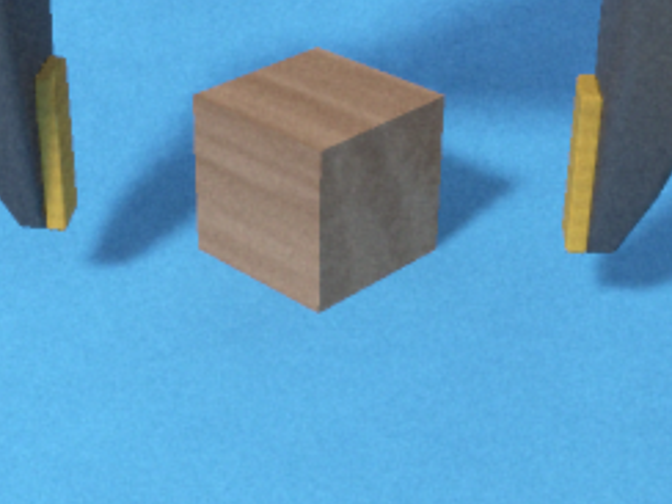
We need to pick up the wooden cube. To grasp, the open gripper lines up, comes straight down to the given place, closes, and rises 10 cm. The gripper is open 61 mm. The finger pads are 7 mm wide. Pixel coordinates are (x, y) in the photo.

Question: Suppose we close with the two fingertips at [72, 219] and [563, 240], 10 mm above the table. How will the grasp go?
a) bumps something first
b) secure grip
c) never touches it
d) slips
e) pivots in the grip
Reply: d
